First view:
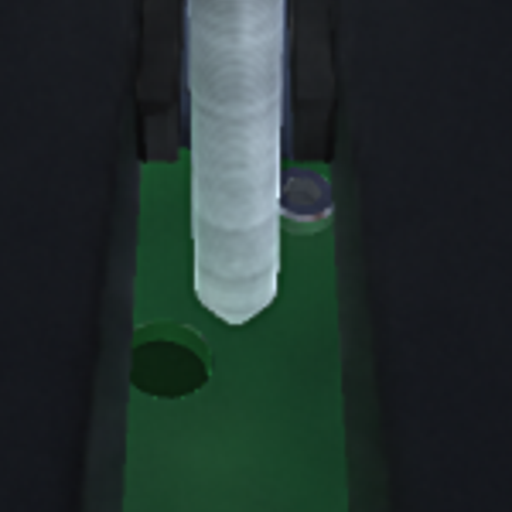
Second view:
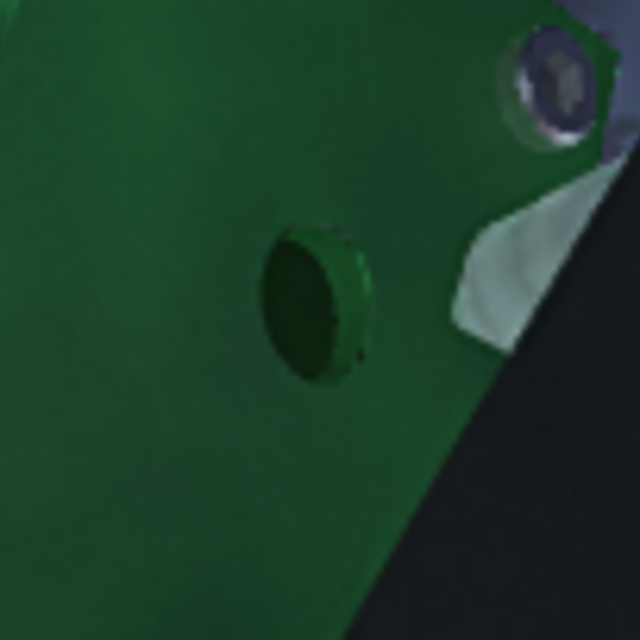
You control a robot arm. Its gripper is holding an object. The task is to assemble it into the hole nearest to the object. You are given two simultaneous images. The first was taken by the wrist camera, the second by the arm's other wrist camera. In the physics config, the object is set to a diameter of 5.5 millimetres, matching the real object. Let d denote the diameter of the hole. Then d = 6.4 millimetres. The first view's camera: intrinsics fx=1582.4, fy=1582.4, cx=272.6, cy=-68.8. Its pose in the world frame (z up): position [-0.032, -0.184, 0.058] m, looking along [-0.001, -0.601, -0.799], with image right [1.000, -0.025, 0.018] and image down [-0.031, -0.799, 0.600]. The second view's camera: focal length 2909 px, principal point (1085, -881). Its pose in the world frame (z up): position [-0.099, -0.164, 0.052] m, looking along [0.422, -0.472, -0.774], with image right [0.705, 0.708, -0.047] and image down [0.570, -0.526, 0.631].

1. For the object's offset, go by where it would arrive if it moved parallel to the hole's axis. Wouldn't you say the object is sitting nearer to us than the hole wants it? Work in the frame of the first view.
No
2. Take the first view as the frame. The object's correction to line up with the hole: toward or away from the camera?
Toward
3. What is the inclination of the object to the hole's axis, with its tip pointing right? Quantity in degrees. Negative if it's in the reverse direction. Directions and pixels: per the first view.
8
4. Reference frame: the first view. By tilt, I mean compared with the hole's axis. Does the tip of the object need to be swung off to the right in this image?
No.
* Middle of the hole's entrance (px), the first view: (166, 357)
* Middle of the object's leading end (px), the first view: (235, 316)
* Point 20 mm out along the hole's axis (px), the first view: (203, 155)
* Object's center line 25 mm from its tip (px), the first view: (235, 37)
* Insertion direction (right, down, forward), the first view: [-0.16, 0.79, 0.59]
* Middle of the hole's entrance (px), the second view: (318, 301)
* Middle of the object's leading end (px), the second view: (466, 312)
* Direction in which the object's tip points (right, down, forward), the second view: [-0.74, 0.51, 0.45]
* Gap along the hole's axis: 4.9 mm
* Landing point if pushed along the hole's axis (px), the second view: (385, 341)
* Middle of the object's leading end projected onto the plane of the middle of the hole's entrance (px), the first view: (226, 361)
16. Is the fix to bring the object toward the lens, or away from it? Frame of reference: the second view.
Toward the lens, 3.4 mm.
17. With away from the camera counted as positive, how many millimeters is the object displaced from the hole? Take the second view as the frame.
3.4 mm
